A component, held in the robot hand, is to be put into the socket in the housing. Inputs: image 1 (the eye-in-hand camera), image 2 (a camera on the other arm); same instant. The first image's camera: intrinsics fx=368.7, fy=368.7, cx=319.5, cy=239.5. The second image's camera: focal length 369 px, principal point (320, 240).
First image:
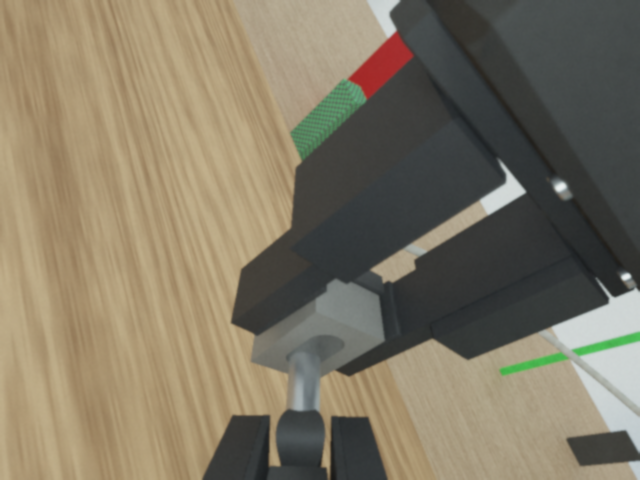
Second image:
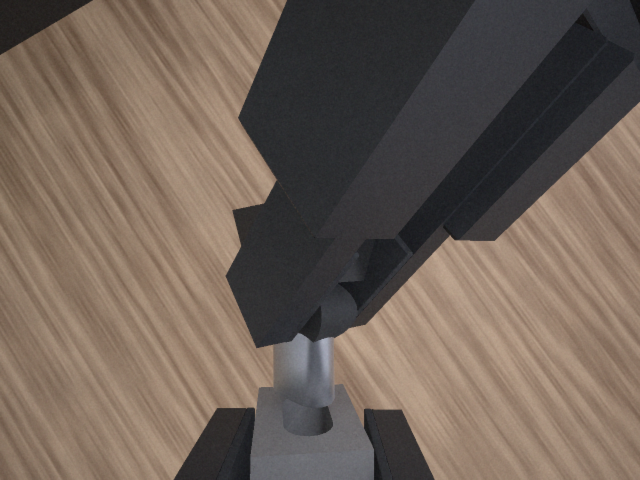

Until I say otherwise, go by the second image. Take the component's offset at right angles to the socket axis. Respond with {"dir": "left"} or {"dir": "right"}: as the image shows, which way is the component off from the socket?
{"dir": "left"}

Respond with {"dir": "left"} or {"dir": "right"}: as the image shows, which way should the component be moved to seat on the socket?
{"dir": "right"}

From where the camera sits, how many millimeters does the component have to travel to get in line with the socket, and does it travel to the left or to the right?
1 mm, to the right

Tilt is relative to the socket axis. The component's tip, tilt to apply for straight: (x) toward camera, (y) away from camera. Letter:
y

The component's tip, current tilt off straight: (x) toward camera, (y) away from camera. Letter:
x

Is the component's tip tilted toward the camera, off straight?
Yes.

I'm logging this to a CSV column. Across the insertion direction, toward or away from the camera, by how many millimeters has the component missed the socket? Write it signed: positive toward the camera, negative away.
-6

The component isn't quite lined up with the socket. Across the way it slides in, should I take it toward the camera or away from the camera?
toward

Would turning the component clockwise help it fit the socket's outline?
Yes.

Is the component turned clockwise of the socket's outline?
No.

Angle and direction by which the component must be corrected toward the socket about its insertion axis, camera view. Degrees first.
35° clockwise
